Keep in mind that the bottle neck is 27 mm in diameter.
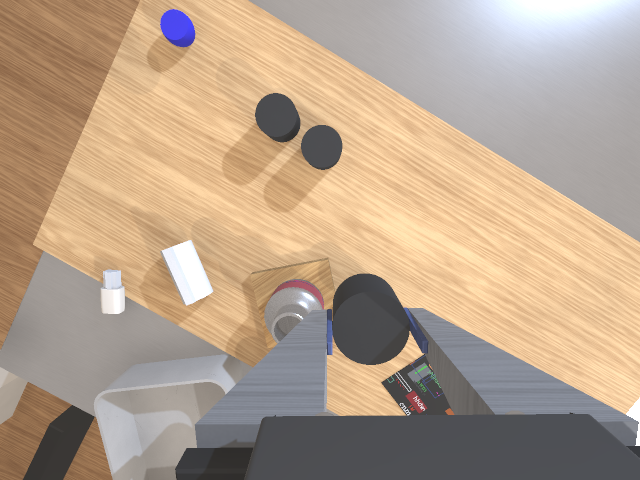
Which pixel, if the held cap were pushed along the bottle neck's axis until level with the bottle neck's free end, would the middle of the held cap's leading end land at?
(355, 270)

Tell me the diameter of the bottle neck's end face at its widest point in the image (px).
36

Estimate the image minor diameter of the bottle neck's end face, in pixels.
34

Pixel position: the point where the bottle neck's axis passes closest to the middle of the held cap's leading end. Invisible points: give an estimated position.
(273, 385)

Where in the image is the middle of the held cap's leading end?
(364, 303)

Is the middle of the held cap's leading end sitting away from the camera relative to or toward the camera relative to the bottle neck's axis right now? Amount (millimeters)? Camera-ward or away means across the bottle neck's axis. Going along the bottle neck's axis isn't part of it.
48.2 mm toward

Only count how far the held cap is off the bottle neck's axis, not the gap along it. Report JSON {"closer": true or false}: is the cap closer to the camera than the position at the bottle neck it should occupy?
{"closer": true}

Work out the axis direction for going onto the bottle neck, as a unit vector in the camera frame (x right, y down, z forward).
[0.04, -0.15, 0.99]

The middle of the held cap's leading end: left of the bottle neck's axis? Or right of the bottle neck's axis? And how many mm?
41.7 mm right

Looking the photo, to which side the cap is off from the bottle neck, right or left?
Right

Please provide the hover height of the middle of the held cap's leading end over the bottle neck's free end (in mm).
65.7

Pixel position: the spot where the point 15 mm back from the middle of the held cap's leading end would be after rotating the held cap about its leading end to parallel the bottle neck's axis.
(367, 315)

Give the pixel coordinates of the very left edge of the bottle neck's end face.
(271, 329)

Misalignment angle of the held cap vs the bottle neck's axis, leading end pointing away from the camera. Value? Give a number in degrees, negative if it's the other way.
0.5

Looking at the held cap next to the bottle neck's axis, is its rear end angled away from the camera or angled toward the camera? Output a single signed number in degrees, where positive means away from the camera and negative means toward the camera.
-0.5

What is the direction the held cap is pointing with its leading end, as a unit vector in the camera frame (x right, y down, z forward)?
[0.05, -0.14, 0.99]

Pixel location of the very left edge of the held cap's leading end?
(333, 300)

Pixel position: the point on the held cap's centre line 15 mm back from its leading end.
(367, 315)

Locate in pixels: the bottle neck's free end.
(289, 330)

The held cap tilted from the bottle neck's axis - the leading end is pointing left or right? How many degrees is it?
0.8 degrees right

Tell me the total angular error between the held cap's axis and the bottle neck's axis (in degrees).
1.0
